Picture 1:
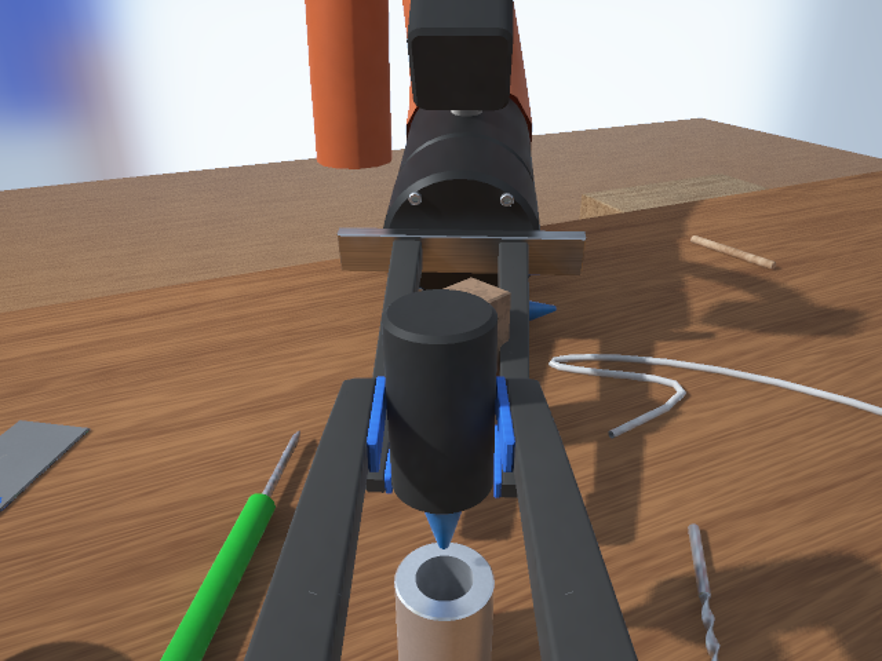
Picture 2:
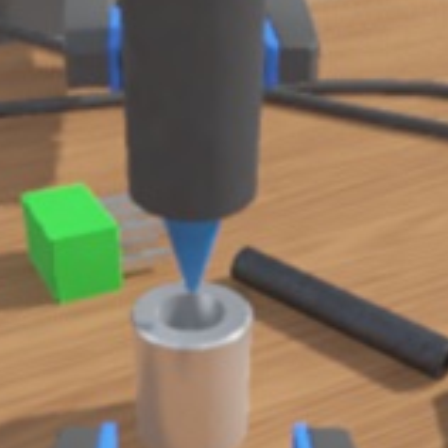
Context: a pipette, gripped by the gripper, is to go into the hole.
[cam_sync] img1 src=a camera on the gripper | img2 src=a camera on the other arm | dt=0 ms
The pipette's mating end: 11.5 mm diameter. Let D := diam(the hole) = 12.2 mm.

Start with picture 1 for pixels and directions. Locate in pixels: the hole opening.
(444, 577)
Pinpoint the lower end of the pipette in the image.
(443, 545)
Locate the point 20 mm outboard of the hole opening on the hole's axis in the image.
(444, 504)
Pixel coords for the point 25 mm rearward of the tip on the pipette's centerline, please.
(442, 448)
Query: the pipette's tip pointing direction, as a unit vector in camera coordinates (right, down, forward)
[0.02, 0.88, 0.47]
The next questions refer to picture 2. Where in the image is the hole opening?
(191, 311)
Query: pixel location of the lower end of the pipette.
(192, 288)
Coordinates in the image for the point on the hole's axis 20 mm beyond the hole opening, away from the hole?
(190, 207)
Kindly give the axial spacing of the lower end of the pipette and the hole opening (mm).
6.4
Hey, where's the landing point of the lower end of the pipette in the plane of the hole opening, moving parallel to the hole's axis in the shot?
(192, 320)
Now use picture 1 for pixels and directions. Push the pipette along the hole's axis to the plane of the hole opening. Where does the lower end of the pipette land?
(443, 567)
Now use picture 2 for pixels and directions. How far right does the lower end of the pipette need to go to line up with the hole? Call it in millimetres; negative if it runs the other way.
-0.2
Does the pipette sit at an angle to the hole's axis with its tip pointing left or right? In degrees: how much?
0.6° left
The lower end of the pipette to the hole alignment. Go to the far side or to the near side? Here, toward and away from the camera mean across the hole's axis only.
far side
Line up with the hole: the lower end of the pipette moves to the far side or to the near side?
far side
